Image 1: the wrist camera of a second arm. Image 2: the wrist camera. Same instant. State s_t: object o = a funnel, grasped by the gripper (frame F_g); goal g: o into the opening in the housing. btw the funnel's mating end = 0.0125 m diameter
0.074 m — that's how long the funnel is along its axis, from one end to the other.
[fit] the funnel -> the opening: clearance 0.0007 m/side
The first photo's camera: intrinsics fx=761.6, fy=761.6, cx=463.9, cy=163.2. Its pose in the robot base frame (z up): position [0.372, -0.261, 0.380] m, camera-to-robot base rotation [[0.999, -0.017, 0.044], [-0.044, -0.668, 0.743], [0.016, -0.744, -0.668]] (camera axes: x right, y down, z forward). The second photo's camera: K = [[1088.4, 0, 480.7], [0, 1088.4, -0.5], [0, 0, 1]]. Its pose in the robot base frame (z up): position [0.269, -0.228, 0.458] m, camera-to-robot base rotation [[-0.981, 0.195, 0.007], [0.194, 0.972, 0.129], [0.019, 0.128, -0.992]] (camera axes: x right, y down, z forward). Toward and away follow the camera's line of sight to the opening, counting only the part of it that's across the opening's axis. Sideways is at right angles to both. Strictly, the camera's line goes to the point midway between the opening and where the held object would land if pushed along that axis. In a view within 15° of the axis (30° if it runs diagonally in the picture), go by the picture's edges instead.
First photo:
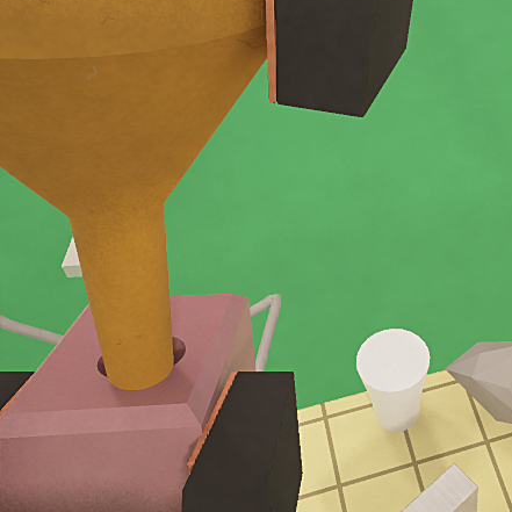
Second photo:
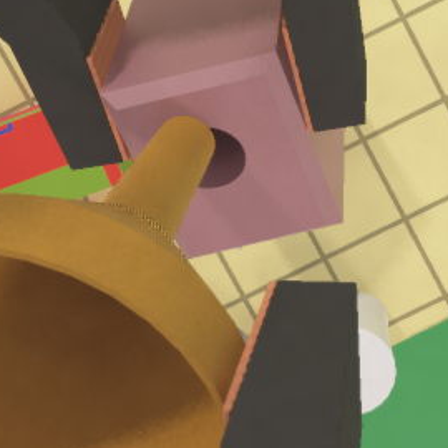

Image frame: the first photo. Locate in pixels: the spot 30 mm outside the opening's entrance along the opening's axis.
[117, 187]
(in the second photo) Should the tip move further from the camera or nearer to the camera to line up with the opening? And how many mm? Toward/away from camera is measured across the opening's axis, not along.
4.0 mm further
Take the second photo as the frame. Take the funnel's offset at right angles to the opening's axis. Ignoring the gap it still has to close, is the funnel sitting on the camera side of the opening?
Yes
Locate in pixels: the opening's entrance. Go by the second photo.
[206, 158]
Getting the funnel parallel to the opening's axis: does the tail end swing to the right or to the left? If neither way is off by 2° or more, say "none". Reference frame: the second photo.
Right
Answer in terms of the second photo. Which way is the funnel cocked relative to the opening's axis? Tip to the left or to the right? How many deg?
10° right
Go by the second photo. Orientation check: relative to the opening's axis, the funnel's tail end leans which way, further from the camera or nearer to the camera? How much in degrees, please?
9° nearer
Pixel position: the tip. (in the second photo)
[186, 141]
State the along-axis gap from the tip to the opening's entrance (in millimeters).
1.2
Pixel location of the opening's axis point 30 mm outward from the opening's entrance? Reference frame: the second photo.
[183, 283]
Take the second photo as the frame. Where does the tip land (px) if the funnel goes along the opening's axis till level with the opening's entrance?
[187, 137]
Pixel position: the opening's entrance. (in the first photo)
[142, 356]
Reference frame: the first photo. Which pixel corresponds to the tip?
[140, 366]
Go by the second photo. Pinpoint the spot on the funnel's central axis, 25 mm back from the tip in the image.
[139, 218]
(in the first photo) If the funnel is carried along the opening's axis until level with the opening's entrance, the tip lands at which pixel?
[141, 373]
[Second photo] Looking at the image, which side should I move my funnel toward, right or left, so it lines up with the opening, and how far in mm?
Right, 3.9 mm
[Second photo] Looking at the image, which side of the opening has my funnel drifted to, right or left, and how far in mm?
Left, 3.9 mm
